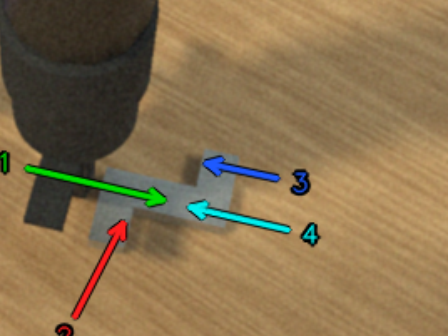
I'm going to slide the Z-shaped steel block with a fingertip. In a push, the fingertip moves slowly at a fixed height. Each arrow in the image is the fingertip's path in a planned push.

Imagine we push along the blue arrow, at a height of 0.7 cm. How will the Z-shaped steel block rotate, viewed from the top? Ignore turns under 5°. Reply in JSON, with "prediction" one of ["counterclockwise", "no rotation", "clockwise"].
{"prediction": "counterclockwise"}
